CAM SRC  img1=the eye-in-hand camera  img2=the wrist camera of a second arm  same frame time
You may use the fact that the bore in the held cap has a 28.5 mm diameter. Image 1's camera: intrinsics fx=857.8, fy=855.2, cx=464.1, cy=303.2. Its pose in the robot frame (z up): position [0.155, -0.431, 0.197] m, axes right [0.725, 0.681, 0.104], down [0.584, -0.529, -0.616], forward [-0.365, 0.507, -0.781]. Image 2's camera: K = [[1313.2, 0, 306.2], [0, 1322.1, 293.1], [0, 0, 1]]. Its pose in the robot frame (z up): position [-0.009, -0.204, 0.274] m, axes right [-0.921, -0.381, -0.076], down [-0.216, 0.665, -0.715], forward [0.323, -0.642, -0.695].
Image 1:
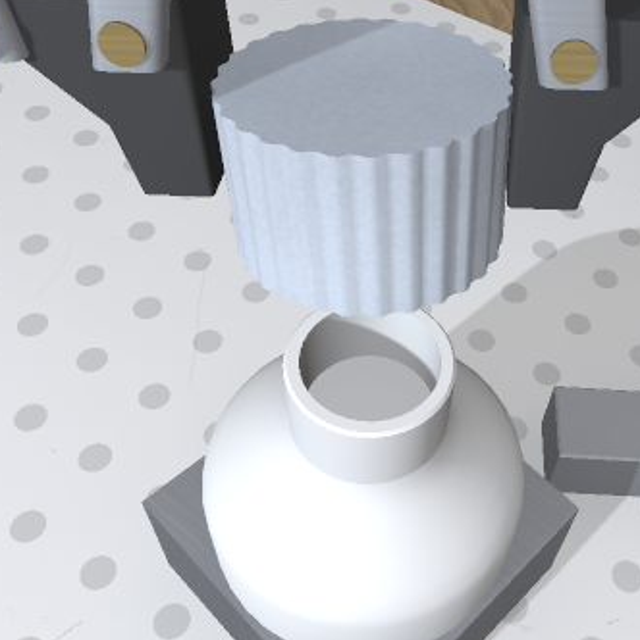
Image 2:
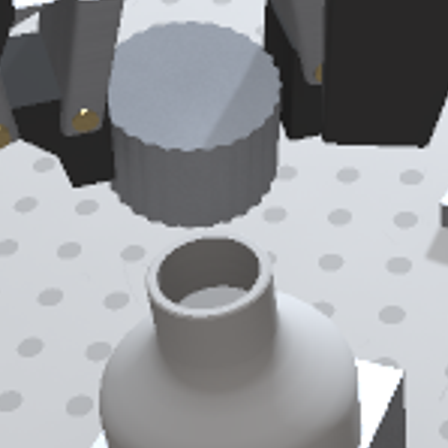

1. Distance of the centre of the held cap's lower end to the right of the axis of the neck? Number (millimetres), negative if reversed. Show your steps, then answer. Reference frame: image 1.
Leading end at [371, 229], neck at [370, 359]
Gap along the axis ≈ 29.5 mm
Pushed straight on, it lands at [368, 358]
Its miss has a component of 2.7 px left
Scale that way ≈ 6.45 px/mm
Offset = 2.7 / 6.45 = 0.4 mm
=> -0.4
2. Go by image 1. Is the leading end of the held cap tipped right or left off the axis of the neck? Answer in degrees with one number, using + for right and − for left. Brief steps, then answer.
Leading end at [371, 229]
20 mm back along its center line: [365, 88]
If it were straight, that would be at [375, 107]
The difference has a component of 10.7 px left
At about 8.96 px/mm, that's 10.7 / 8.96 = 1.2 mm
Its top leans asin(1.2 / 20) = 3° that way, so its leading end points right
=> 3
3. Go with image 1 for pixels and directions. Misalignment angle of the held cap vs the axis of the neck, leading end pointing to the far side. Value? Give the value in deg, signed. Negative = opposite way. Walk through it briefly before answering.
Leading end at [371, 229]
20 mm back along its center line: [365, 88]
If it were straight, that would be at [375, 107]
The difference has a component of 21.2 px to the far side
At about 5.67 px/mm, that's 21.2 / 5.67 = 3.7 mm
Its top leans asin(3.7 / 20) = 11° that way, so its leading end points to the near side
=> -11
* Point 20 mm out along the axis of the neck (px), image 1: [373, 278]
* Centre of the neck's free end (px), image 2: [208, 272]
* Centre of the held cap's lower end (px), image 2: [191, 162]
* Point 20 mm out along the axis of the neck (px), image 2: [195, 199]
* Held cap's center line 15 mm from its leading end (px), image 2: [190, 107]
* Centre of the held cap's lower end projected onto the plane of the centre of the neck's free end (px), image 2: [210, 272]
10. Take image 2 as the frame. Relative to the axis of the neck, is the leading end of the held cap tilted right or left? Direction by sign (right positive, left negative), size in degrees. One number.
-6
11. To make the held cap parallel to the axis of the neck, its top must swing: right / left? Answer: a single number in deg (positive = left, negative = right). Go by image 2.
6
